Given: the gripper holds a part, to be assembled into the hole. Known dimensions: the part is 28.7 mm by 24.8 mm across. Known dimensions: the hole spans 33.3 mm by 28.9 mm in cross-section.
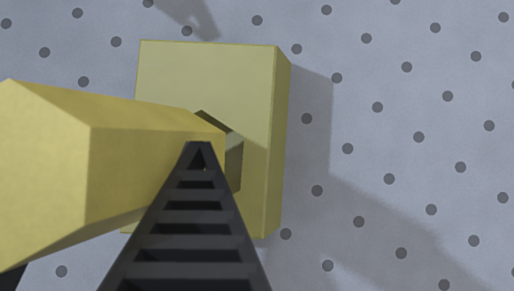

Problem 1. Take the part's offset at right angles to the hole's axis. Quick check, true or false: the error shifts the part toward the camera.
False

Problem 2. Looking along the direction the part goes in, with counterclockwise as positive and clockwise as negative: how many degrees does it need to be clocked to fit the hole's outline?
-2°

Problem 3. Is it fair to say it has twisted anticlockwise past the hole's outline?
Yes

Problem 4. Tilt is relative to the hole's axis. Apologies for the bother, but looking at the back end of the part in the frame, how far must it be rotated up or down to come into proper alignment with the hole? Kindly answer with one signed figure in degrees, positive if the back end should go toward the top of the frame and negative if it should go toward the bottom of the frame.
+2°

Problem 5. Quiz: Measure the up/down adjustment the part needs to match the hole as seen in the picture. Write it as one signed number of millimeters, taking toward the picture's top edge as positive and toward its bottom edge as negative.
-1.6 mm

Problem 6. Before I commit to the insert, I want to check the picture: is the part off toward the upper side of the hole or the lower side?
It's off toward the upper side in the picture.
